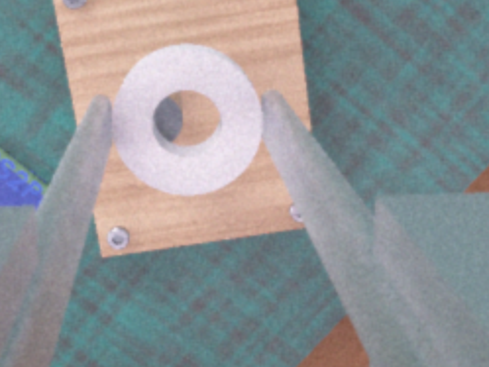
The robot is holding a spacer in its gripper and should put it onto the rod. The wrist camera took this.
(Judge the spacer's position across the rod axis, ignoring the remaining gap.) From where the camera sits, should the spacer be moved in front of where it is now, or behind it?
behind
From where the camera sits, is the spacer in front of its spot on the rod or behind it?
in front
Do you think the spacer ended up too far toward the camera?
Yes
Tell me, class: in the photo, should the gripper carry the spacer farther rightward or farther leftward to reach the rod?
It should carry it farther leftward.
